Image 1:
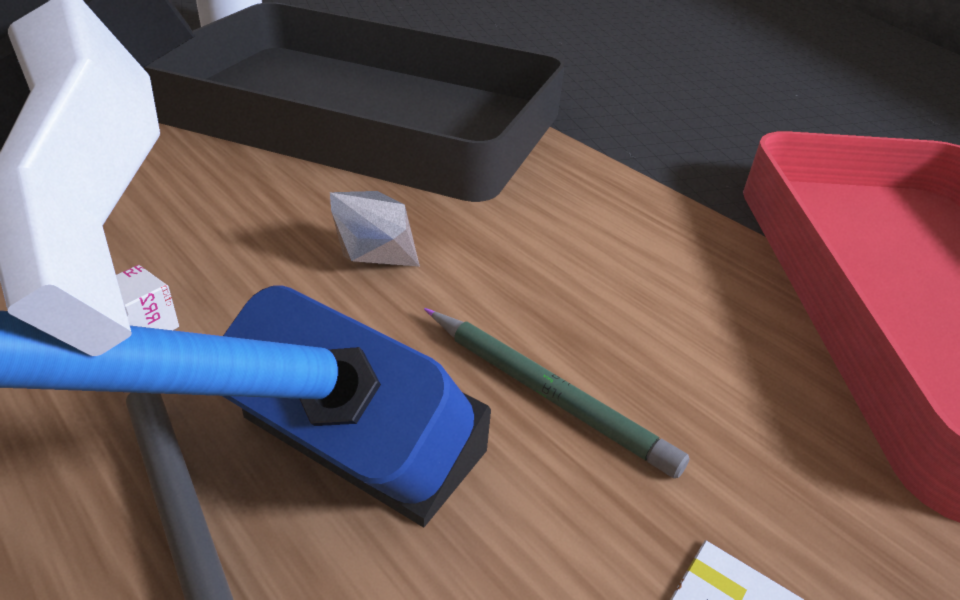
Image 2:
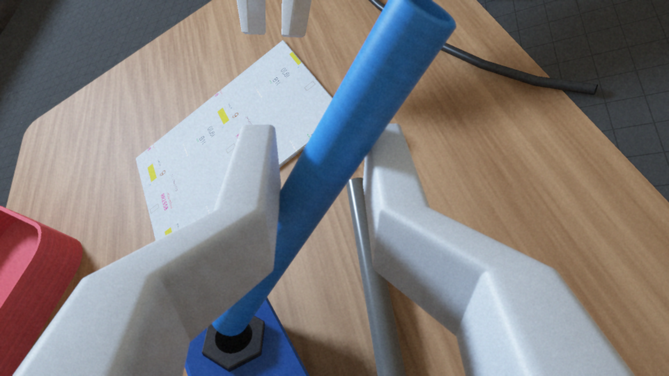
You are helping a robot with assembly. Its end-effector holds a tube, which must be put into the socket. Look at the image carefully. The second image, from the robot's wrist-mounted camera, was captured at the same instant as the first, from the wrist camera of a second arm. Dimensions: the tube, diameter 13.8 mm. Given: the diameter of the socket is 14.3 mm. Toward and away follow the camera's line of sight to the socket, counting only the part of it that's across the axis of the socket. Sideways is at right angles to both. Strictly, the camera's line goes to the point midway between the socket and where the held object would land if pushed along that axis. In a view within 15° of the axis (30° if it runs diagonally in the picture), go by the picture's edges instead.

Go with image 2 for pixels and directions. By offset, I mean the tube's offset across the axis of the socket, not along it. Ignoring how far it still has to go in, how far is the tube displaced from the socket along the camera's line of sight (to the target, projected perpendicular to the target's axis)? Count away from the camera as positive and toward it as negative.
+0.9 mm
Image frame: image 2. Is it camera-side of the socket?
No.
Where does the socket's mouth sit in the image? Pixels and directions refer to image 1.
(334, 384)
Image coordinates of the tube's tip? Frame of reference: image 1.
(319, 373)
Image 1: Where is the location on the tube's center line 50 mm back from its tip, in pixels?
(142, 359)
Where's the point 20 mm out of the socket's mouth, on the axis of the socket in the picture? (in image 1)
(304, 359)
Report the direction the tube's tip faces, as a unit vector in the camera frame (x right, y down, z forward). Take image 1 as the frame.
[0.56, 0.14, 0.82]
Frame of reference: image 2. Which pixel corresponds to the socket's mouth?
(233, 335)
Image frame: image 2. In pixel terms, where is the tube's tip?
(229, 317)
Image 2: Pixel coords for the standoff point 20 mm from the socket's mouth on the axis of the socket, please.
(225, 307)
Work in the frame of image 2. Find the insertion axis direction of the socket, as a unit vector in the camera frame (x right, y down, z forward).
[-0.01, 0.73, 0.68]
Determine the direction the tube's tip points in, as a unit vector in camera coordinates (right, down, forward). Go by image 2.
[-0.45, 0.66, 0.60]
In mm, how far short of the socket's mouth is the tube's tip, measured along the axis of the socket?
11.5 mm
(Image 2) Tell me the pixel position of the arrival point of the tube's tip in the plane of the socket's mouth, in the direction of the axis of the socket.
(234, 333)
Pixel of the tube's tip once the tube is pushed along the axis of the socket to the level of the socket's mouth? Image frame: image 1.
(335, 386)
